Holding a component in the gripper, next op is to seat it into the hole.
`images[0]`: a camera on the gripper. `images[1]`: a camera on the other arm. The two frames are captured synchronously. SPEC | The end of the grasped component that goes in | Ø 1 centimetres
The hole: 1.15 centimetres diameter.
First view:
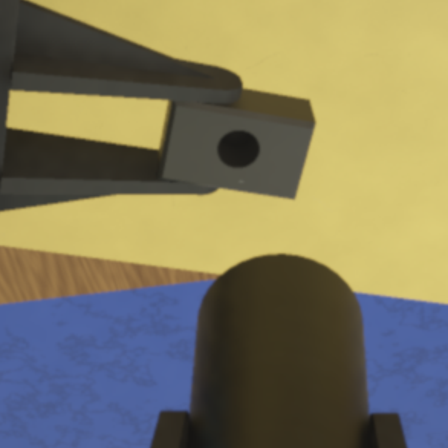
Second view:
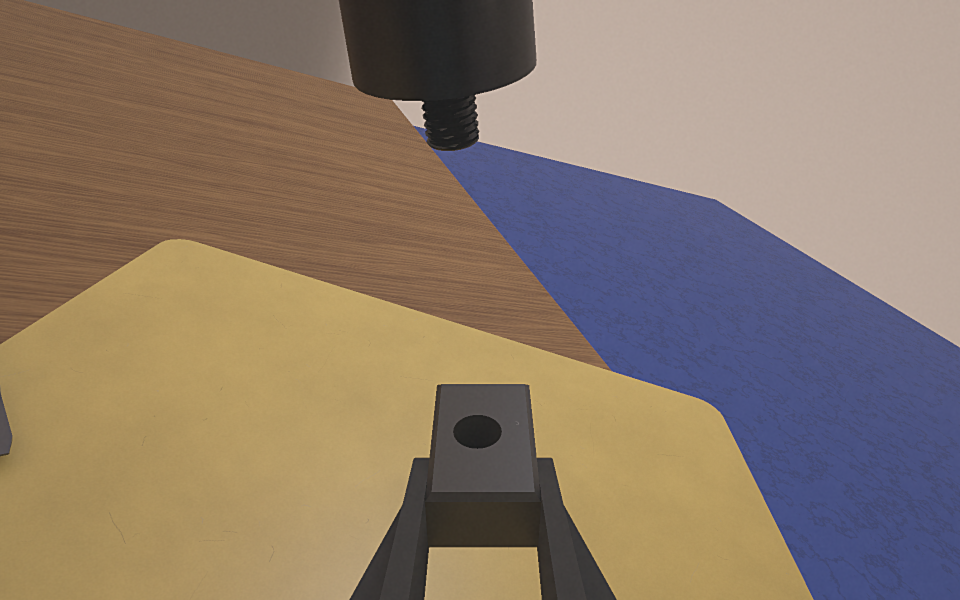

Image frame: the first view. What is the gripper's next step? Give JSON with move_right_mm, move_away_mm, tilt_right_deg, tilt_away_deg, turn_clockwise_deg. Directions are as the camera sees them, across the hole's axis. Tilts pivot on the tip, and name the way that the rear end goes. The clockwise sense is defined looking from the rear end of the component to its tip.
{"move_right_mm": -5.3, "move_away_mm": 2.6, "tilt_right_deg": 5, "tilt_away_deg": 7, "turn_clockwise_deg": 0}
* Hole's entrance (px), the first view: [238, 149]
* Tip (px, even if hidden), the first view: [280, 291]
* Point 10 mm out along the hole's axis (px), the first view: [240, 167]
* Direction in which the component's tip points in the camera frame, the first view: [0.01, -0.39, 0.92]
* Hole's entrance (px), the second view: [477, 431]
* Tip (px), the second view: [453, 140]
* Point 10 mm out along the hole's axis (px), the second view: [477, 398]
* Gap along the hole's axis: 67.5 mm
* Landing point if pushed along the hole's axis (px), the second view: [460, 419]
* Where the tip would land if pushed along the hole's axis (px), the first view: [257, 138]
